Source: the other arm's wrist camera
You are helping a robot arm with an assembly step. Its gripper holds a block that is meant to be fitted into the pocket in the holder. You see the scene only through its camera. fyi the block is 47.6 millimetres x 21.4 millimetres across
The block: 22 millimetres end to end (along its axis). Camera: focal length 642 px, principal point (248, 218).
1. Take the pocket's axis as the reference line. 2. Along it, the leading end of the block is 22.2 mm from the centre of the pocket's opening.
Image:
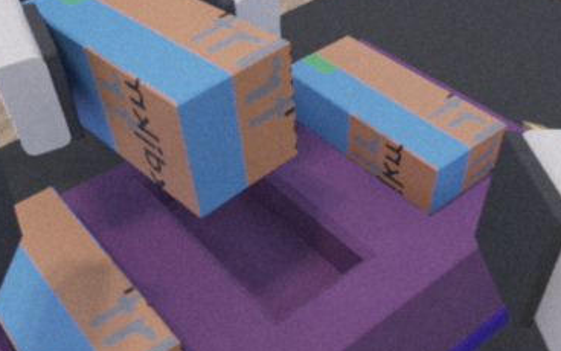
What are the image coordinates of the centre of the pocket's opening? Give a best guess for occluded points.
(244, 213)
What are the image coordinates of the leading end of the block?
(167, 128)
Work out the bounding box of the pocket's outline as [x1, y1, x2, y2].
[140, 135, 364, 315]
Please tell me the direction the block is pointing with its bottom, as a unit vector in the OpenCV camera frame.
[0.10, 0.70, 0.70]
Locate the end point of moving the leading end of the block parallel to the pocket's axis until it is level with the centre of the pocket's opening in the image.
(184, 210)
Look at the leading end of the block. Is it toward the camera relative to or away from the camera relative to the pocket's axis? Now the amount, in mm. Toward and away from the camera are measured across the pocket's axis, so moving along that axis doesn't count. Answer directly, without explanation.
away, 3.5 mm
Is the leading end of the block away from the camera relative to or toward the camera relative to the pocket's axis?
away
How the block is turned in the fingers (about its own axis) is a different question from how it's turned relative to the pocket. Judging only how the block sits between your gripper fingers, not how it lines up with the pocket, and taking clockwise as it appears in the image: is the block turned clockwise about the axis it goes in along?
No
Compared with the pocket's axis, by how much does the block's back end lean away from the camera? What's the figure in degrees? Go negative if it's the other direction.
+2.2
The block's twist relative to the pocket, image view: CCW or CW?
CCW
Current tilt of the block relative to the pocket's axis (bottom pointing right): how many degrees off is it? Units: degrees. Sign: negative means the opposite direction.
+1.8
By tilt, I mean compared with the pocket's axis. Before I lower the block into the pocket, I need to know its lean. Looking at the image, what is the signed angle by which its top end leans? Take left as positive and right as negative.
1.8°
